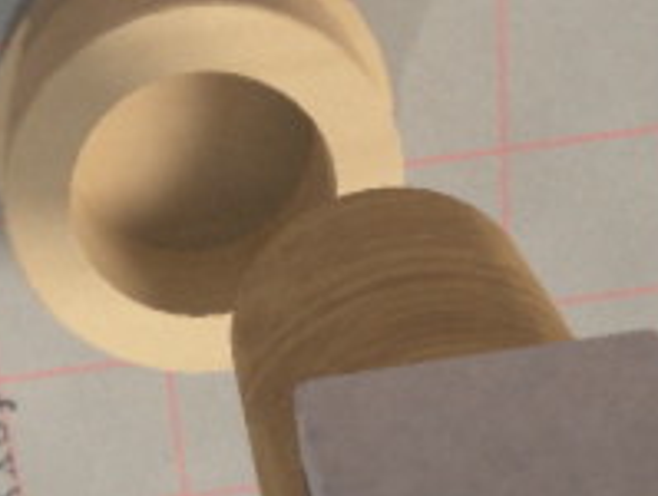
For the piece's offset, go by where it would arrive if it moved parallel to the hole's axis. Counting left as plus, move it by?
12 mm
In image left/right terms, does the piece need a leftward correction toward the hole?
Yes
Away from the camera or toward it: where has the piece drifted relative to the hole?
Away from it
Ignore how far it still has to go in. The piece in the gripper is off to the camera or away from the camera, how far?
Away from the camera, 5 mm.
